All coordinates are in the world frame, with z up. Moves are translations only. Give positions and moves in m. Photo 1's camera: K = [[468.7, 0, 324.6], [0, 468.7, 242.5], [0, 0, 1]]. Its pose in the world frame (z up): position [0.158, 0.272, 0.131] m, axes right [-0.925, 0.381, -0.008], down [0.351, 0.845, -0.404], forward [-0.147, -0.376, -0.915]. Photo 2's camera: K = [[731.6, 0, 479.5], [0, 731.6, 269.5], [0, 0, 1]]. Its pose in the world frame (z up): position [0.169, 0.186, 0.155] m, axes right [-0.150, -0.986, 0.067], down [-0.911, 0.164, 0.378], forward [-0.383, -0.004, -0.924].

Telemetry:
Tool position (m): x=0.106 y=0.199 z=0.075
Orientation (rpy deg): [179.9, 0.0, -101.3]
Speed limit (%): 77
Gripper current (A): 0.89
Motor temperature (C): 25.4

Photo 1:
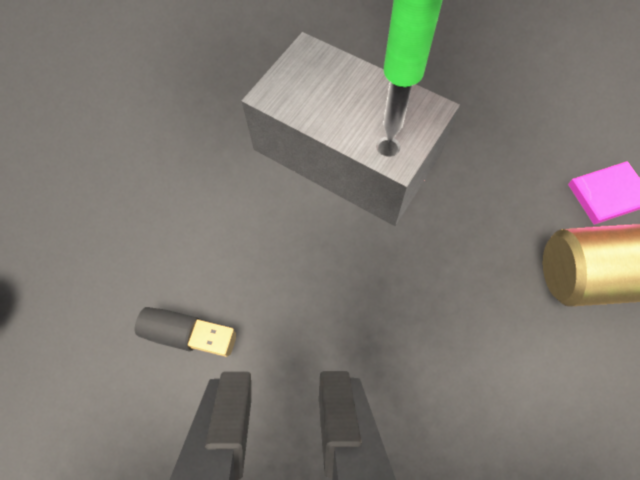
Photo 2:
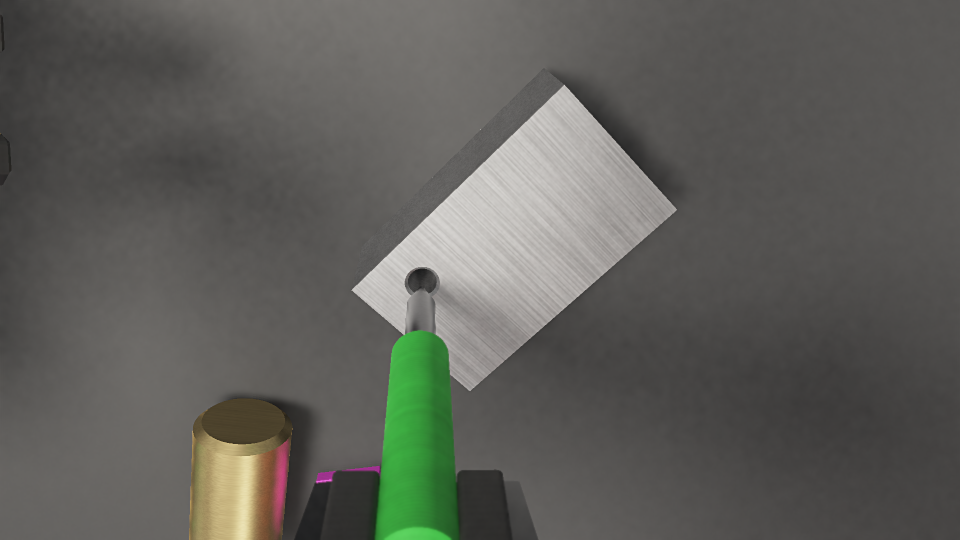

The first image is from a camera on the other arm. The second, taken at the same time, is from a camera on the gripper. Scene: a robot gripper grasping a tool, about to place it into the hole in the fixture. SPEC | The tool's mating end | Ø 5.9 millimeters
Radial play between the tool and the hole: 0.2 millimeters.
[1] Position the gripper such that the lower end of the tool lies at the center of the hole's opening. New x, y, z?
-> x=0.106 y=0.199 z=0.072
